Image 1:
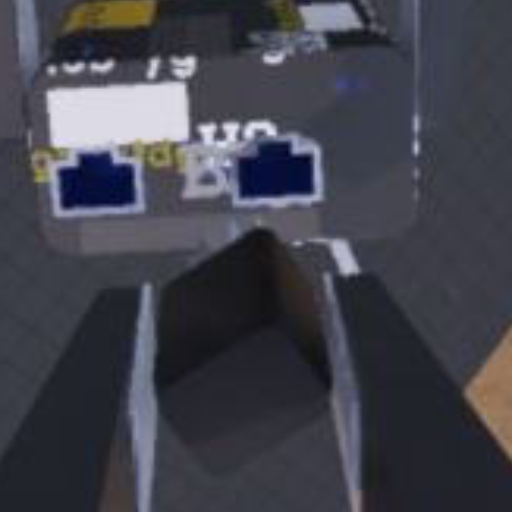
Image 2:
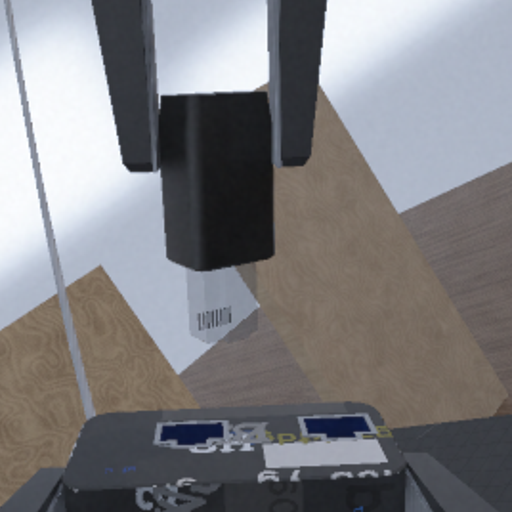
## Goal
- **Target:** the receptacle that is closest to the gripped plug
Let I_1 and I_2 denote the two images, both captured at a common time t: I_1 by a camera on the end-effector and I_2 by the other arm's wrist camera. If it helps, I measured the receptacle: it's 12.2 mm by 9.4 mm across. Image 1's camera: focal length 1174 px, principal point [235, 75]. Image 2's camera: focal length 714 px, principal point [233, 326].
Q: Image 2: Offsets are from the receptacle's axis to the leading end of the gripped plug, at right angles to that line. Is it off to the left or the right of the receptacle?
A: right
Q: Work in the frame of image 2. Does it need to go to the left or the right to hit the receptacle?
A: left
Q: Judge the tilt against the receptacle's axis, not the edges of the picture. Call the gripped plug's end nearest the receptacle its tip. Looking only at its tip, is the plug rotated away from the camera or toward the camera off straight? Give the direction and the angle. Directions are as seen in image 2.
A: Away from the camera, 3°
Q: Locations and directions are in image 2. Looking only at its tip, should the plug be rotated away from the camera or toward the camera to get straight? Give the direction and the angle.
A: Toward the camera, 3°
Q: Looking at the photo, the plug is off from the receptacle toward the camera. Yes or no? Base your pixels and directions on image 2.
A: No
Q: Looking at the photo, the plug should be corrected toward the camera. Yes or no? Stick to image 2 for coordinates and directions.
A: Yes
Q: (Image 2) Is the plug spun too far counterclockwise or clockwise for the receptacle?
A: Counterclockwise
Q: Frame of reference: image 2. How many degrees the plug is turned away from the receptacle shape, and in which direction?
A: 31° counterclockwise
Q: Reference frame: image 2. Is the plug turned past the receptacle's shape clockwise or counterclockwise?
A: counterclockwise
